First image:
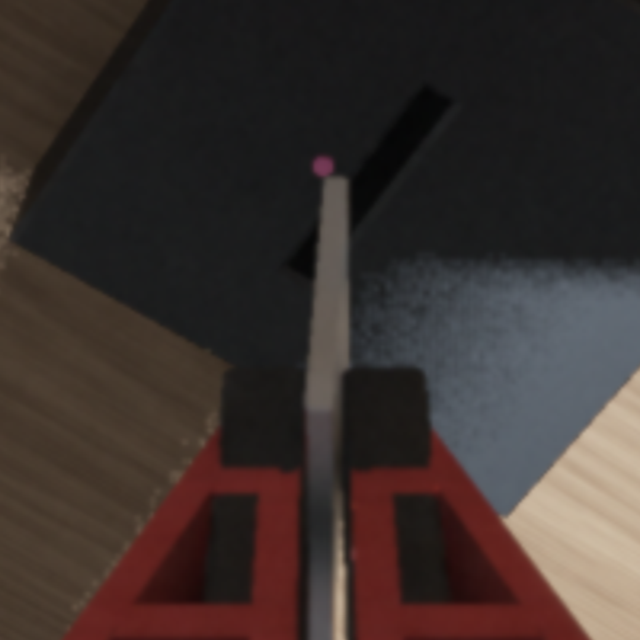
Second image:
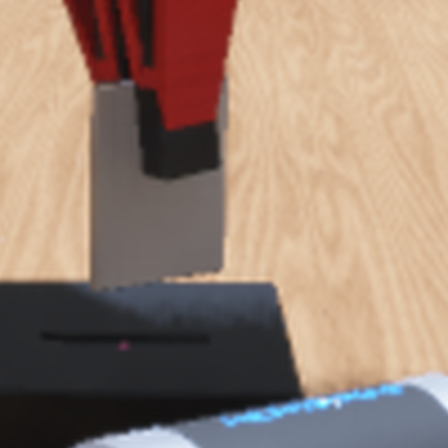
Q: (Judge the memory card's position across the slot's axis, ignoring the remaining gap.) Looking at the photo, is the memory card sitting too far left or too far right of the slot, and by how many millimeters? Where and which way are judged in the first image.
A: Too far left, 2 mm
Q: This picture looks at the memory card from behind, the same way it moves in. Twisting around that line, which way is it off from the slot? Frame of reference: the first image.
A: Counterclockwise.
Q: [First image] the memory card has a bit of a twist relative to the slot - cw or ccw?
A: ccw
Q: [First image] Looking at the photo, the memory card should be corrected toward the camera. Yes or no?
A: Yes
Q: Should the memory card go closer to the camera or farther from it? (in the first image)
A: Closer
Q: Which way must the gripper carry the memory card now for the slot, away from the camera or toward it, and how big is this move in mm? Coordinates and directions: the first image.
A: Toward the camera, 5 mm.
